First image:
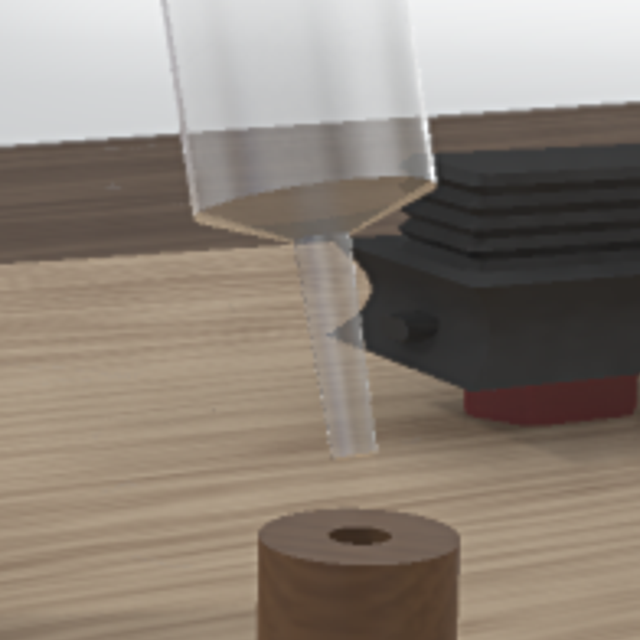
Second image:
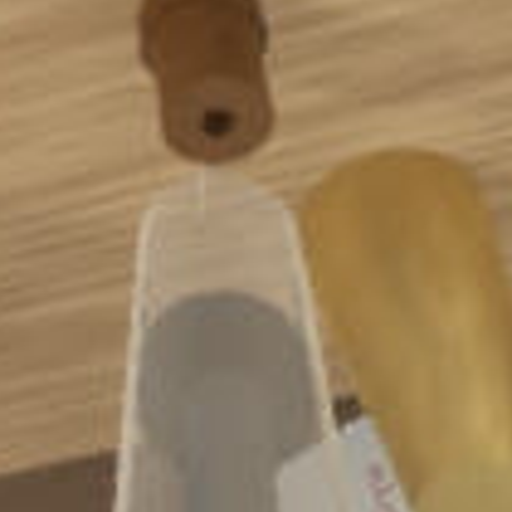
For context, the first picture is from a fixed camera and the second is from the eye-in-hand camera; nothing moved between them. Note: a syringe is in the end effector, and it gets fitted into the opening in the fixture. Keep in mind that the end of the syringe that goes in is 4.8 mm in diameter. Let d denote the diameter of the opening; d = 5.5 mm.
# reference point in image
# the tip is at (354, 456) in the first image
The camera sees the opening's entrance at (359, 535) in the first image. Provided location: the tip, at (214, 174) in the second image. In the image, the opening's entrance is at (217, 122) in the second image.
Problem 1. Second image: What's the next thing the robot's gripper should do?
Swing the syringe's tail end 3 degrees to the right and 20 degrees further from the camera, pivoting on its tip. Shift the syringe 1.8 mm to the right and 2.7 mm nearer to the camera. Then push it straight in.
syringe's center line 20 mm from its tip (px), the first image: (317, 215)
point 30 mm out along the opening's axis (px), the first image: (368, 181)
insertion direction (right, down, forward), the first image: [-0.05, 0.94, 0.33]
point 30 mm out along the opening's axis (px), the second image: (245, 281)
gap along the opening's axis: 7.8 mm
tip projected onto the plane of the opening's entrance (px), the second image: (208, 137)
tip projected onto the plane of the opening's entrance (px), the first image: (352, 546)
